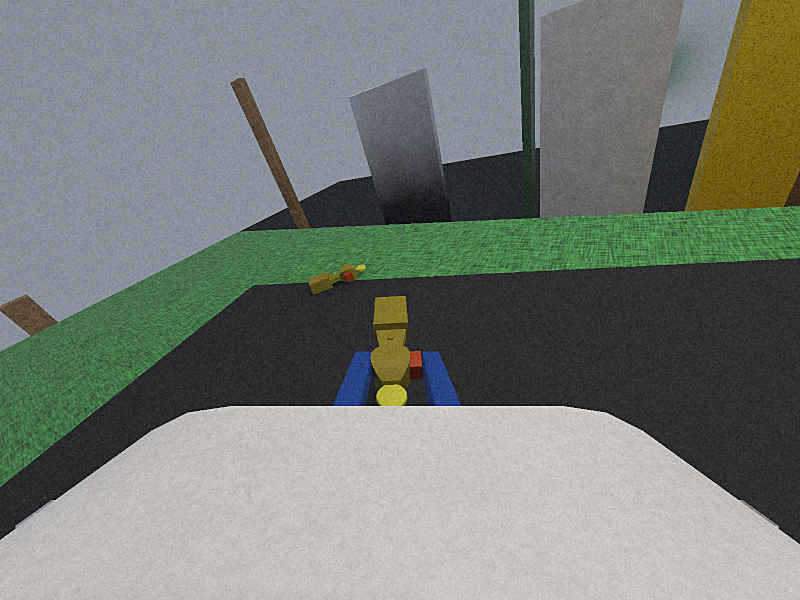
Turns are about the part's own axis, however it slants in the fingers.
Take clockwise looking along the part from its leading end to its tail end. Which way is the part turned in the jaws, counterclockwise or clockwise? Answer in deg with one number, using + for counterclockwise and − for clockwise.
-3
